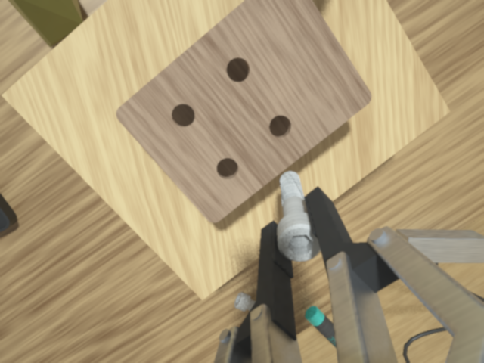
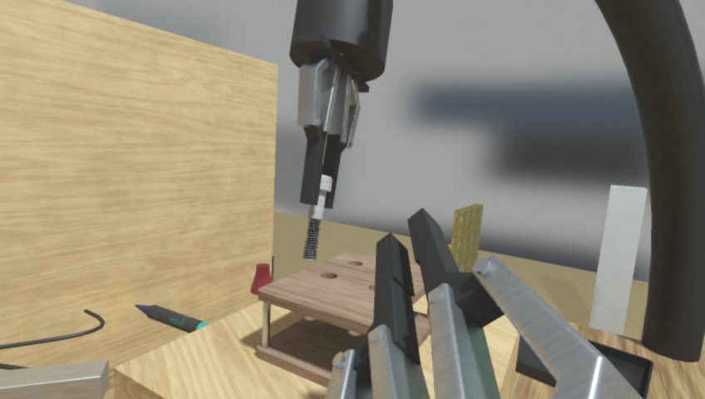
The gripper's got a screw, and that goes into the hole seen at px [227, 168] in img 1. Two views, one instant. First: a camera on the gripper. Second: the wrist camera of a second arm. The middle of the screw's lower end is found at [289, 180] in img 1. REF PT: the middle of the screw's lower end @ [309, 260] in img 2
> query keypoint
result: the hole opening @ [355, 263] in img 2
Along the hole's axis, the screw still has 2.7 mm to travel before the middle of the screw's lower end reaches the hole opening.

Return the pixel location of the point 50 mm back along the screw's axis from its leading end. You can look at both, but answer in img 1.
[297, 223]

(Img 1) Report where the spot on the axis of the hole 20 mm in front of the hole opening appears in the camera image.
[229, 176]

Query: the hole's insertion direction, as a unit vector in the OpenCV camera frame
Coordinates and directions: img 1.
[-0.09, -0.26, 0.96]

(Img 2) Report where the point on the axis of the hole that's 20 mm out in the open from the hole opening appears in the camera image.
[356, 239]

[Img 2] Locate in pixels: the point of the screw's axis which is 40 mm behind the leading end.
[316, 209]

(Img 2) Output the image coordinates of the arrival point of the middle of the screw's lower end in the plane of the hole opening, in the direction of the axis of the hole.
[309, 263]

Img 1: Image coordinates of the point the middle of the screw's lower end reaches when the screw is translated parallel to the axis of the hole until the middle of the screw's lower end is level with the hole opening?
[288, 179]

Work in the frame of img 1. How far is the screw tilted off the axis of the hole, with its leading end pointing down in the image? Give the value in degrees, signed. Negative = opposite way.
-10

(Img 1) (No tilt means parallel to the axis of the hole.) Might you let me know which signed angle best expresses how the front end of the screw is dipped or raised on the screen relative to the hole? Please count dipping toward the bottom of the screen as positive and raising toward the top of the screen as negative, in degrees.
-10°

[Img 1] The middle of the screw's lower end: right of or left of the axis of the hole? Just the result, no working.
right

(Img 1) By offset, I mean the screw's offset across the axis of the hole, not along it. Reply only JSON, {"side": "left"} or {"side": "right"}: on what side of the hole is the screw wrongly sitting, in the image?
{"side": "right"}

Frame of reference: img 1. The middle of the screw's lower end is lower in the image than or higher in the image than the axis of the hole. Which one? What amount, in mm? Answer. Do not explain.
lower, 7 mm

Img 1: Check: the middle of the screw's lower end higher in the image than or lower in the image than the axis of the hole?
lower

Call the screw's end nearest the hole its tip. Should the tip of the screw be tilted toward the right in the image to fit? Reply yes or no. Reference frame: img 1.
no

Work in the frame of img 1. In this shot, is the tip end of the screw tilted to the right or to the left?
It's tilted to the right.

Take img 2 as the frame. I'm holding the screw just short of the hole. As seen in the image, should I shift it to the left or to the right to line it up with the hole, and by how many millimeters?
To the right, 37 mm

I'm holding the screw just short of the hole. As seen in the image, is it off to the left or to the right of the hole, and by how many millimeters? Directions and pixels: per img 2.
To the left, 37 mm
